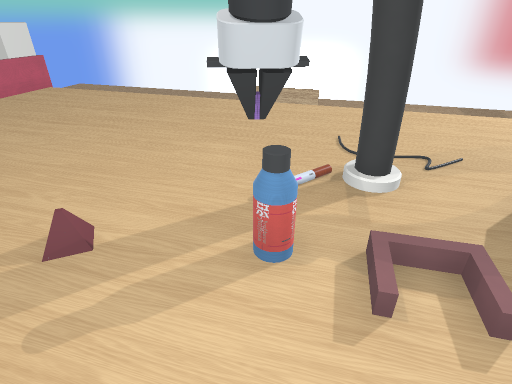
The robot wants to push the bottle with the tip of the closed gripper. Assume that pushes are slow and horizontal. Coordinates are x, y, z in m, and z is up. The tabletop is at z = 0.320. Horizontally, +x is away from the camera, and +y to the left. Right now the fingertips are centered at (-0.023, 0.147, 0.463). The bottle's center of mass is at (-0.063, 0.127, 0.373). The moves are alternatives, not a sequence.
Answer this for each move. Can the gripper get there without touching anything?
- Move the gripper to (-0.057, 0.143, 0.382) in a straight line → No
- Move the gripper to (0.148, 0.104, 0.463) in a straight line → Yes
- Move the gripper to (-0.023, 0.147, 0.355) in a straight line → No
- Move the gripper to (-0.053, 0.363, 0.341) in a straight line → No
